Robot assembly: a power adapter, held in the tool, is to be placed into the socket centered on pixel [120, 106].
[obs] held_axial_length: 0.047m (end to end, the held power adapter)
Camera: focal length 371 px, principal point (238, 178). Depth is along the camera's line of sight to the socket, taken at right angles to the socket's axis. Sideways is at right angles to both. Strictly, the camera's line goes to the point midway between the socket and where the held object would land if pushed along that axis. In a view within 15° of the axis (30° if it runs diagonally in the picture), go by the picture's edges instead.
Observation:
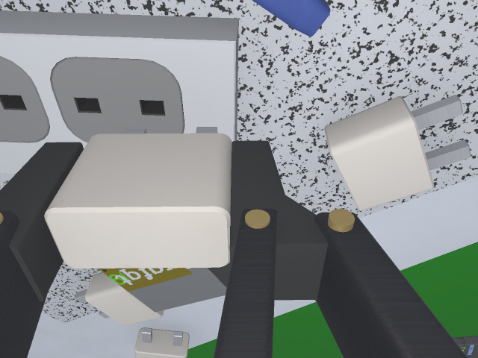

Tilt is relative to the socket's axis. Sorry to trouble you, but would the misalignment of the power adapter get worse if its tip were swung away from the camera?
Yes
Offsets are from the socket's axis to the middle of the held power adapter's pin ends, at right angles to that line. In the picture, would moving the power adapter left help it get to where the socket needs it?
Yes
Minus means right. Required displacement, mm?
18.0 mm
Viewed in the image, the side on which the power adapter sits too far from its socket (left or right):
Right
